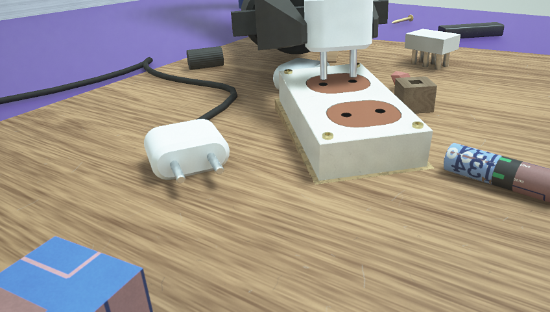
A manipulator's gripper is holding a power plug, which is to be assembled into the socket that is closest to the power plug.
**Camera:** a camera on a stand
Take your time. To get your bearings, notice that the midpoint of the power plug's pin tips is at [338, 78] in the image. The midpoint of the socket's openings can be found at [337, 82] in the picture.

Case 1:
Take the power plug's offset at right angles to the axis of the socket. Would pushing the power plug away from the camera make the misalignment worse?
Yes
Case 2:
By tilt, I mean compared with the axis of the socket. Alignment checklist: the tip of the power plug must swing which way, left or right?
left
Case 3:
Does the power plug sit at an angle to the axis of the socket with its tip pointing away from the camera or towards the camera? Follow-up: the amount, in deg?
towards, 11 deg
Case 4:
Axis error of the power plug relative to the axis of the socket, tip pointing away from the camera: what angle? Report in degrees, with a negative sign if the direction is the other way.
-11
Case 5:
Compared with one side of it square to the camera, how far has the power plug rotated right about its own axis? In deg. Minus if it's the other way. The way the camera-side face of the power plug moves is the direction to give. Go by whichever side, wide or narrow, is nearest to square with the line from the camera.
18
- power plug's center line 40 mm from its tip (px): [338, 11]
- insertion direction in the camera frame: [0.03, 0.86, 0.51]
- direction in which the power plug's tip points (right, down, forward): [0.05, 0.94, 0.34]
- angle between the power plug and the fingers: 86 deg
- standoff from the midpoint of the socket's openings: 1.8 mm
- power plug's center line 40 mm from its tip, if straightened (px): [341, 12]
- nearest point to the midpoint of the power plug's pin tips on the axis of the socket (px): [338, 80]
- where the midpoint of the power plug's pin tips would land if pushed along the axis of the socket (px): [338, 81]
